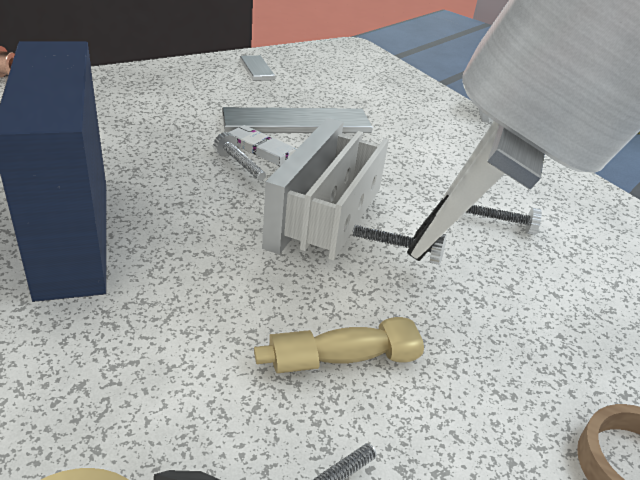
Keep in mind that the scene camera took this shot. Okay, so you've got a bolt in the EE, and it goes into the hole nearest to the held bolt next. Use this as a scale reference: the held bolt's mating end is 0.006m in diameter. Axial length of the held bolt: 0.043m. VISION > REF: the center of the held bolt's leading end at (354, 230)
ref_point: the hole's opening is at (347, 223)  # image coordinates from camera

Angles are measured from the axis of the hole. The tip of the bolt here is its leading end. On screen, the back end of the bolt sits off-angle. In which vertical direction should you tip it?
Down

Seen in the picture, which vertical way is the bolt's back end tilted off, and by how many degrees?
Up, 5°

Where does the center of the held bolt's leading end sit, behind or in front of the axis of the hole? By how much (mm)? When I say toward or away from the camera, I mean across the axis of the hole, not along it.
Hard to tell from this view: somewhere between 1.0 mm in front and 9.0 mm behind. I'd look again from closer, or from another side.

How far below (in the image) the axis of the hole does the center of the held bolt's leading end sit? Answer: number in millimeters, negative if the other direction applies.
2.4

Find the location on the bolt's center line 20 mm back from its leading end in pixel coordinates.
(394, 239)

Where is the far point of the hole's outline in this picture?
(348, 223)

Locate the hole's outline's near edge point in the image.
(345, 222)

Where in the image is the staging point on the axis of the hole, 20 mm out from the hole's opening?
(387, 235)

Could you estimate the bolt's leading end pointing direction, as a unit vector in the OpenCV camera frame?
[-0.94, -0.21, 0.28]

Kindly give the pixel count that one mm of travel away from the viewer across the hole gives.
0.4

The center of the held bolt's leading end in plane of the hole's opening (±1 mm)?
No

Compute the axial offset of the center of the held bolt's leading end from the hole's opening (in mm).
3.9

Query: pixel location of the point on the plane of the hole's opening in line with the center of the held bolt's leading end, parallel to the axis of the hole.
(346, 228)
